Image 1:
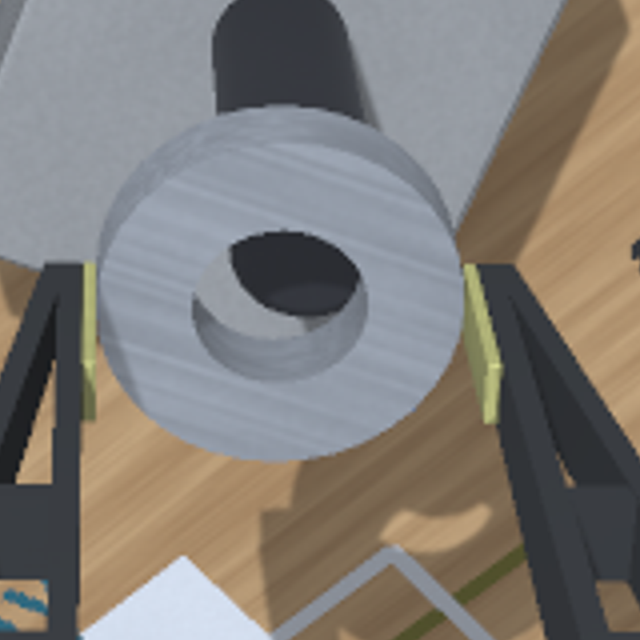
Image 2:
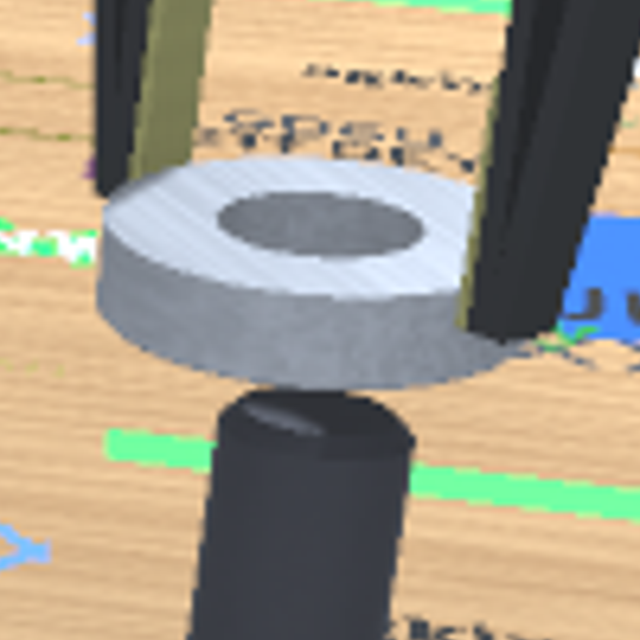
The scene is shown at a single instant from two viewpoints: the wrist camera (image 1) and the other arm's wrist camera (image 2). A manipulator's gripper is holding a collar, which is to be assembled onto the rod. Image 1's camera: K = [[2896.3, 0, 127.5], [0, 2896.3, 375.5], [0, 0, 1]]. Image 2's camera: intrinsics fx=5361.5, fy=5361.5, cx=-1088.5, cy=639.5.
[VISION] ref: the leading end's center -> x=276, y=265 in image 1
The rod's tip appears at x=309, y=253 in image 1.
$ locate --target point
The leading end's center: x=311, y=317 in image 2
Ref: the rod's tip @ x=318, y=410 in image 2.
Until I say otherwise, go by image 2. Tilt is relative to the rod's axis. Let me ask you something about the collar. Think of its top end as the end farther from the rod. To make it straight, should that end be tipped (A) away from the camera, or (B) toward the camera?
A
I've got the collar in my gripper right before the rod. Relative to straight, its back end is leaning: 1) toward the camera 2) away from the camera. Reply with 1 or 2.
1
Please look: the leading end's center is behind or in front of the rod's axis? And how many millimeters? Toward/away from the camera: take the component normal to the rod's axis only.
2.6 mm behind
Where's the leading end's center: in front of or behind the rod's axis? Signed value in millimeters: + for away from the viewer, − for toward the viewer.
2.6
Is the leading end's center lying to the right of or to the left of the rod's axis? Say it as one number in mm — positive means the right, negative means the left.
-1.1
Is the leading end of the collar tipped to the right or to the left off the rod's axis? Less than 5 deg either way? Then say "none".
none
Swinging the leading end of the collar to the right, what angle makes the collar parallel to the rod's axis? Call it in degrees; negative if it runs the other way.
-2
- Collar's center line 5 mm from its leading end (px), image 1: x=279, y=303
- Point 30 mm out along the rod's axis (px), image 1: x=342, y=476
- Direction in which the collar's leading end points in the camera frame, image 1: [-0.01, -0.53, 0.85]
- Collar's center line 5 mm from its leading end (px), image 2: x=319, y=233
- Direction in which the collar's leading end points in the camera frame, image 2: [0.01, 0.92, 0.40]
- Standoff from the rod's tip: 4.5 mm
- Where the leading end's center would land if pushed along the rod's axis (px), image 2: x=300, y=393
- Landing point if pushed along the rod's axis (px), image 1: x=272, y=236
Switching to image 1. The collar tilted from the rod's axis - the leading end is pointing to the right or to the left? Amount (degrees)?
1 deg right
